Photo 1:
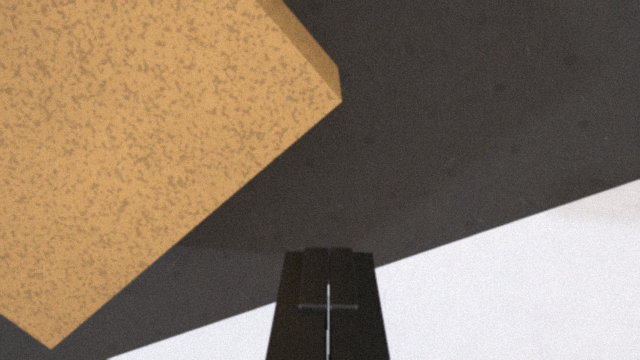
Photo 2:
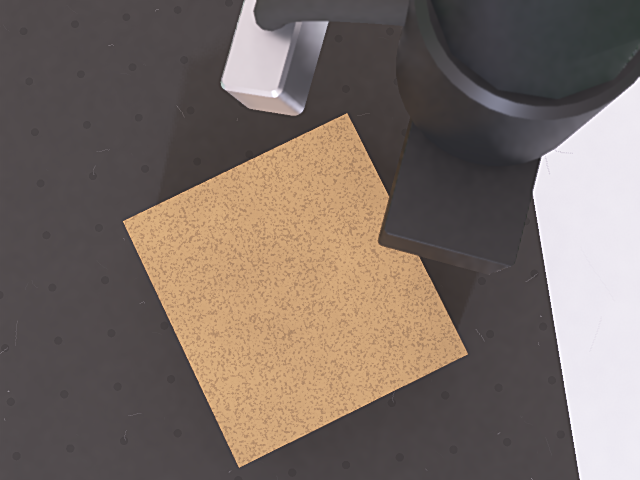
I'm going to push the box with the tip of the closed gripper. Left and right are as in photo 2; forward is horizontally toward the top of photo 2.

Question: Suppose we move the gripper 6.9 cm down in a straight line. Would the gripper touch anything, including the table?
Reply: No.
